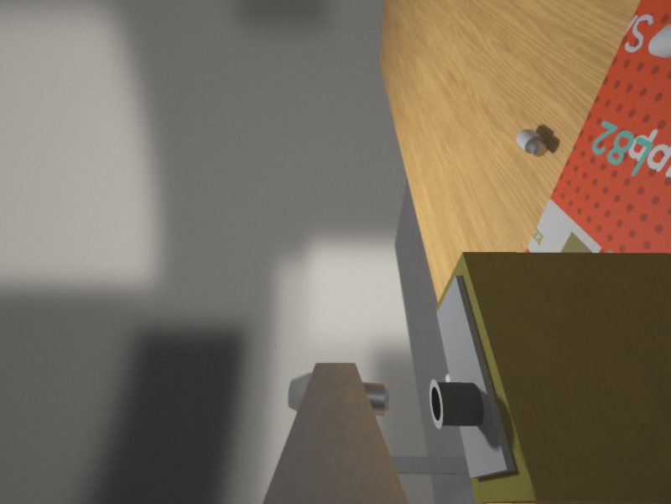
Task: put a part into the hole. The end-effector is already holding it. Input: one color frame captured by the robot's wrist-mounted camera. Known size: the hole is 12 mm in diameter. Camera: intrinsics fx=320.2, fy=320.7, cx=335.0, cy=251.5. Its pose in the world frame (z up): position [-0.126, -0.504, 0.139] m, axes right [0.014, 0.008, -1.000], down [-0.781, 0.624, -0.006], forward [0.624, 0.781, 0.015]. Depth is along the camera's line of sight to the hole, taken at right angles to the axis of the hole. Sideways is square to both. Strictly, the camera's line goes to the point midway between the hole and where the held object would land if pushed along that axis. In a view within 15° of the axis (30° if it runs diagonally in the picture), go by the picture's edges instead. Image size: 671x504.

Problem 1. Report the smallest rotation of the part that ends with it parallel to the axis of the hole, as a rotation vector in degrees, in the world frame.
[3, -4, 0]
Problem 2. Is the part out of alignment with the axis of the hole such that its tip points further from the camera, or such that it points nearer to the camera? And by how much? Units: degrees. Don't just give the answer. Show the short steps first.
If it were straight, the part would be seen about 82° from end-on
It's seen about 86° from end-on
Its back end leans 86 - 82 = 4° further from the camera, so its tip points nearer to the camera
Answer: nearer, 4 deg
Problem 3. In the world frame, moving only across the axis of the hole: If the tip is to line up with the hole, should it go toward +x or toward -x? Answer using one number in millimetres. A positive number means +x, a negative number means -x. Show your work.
Move toward the bottom of the picture ≈ 1.1 mm, along [-0.97, 0.24, 0.00]
Move further from the camera ≈ 1.1 mm, along [0.24, 0.97, 0.00]
x: 1.1 × -0.97 + 1.1 × 0.24 = -0.8 mm
Answer: -0.8
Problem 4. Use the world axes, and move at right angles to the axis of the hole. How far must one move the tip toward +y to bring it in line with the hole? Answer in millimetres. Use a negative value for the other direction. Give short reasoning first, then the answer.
Move toward the bottom of the picture ≈ 1.1 mm, along [-0.97, 0.24, 0.00]
Move further from the camera ≈ 1.1 mm, along [0.24, 0.97, 0.00]
y: 1.1 × 0.24 + 1.1 × 0.97 = 1.3 mm
Answer: 1.3
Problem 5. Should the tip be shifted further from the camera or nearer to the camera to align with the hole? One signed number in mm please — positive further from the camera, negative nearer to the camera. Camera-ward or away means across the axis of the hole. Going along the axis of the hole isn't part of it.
1.1
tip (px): [388, 399]
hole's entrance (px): [435, 403]
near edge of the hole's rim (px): [440, 403]
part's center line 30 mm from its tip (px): [311, 394]
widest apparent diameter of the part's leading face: 23 px
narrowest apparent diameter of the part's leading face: 1 px
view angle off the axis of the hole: 75 deg
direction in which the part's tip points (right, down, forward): [0.99, 0.03, -0.10]
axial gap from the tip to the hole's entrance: 18.5 mm
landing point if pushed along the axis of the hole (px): [436, 400]
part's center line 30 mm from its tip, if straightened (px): [310, 398]
